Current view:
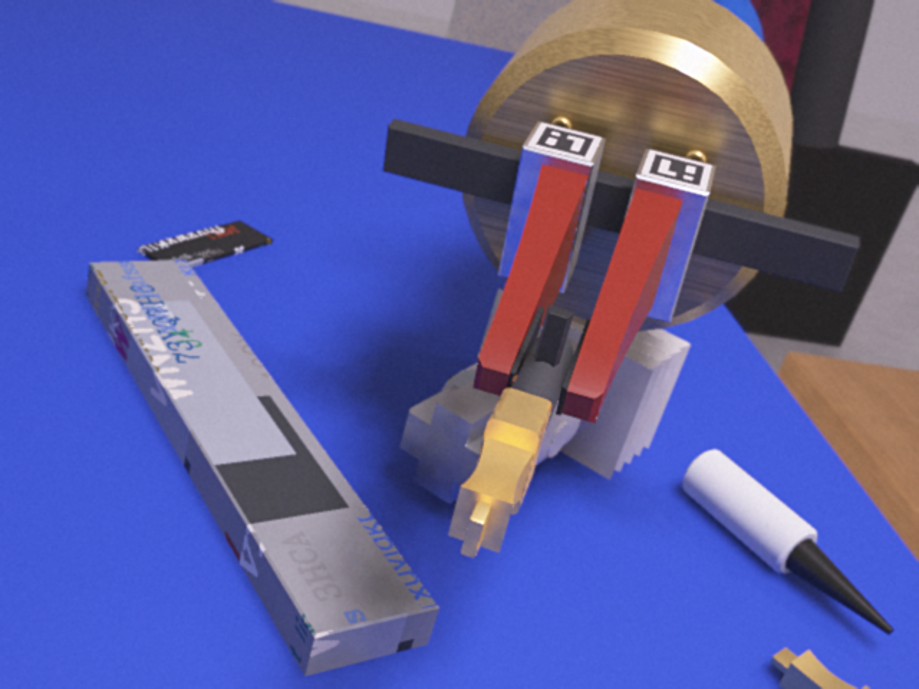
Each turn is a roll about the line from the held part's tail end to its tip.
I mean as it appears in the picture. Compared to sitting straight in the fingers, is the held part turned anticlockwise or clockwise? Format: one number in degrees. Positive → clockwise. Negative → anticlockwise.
2
